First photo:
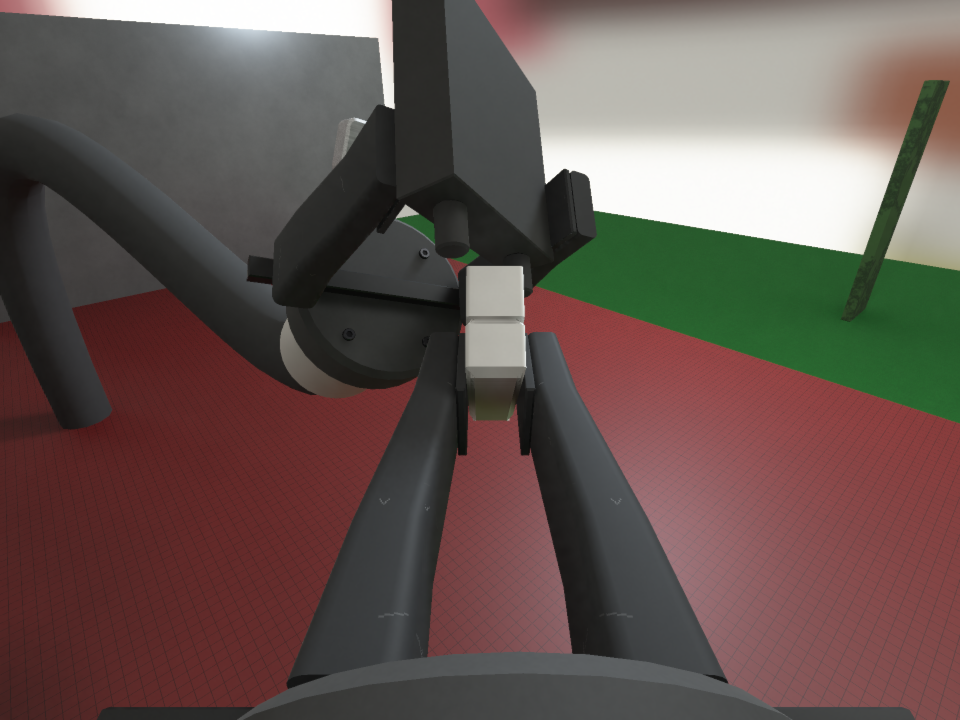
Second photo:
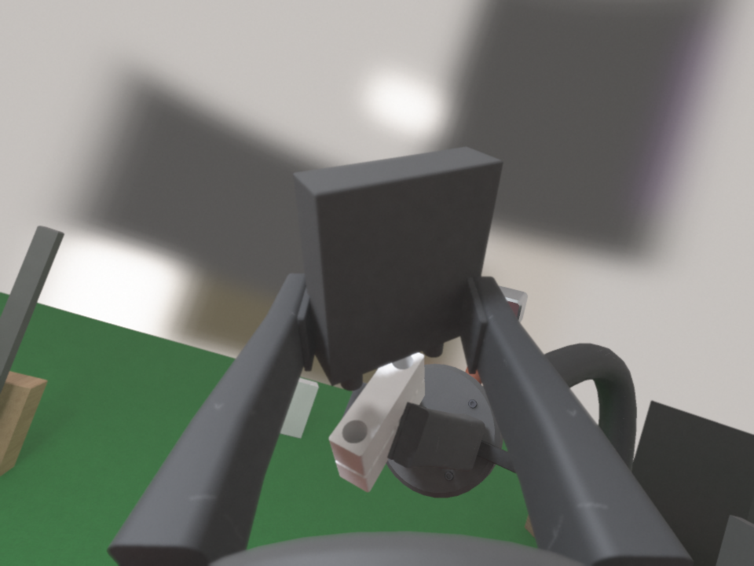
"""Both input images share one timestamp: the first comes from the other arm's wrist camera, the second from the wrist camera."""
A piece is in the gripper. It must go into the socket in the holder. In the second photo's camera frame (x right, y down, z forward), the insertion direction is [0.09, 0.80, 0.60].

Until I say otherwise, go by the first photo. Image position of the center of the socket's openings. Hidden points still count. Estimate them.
(492, 309)
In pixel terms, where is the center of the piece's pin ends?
(489, 275)
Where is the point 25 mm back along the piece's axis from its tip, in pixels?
(483, 193)
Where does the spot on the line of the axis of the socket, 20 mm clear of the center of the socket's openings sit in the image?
(491, 248)
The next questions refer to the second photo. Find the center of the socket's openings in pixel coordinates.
(380, 393)
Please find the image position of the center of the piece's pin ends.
(393, 366)
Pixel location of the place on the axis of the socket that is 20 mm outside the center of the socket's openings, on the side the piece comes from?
(375, 356)
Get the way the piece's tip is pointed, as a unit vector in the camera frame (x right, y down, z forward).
[-0.01, 0.82, 0.57]
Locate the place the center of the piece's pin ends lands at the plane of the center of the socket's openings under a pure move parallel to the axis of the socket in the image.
(394, 376)
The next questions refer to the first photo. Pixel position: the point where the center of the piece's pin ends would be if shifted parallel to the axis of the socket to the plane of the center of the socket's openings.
(489, 294)
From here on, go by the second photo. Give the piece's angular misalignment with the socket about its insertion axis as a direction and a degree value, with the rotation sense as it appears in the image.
clockwise 32 deg
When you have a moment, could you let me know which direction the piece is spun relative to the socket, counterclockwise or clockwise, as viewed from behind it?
Clockwise
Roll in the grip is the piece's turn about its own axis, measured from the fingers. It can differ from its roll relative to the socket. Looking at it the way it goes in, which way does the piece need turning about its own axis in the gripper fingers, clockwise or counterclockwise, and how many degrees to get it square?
29° clockwise
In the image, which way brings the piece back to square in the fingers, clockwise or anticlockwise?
clockwise
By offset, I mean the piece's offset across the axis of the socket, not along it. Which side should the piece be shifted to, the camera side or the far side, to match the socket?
The camera side, 7.2 mm.
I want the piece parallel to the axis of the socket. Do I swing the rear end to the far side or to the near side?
near side
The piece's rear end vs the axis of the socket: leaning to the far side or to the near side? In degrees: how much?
2° to the far side
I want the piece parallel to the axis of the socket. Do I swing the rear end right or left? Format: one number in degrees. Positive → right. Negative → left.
-6
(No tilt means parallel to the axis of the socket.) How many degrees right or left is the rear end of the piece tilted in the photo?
6° right.
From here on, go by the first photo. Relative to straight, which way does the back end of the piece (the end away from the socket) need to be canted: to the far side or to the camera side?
Far side
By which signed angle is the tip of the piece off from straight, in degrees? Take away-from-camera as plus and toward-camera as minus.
+5°
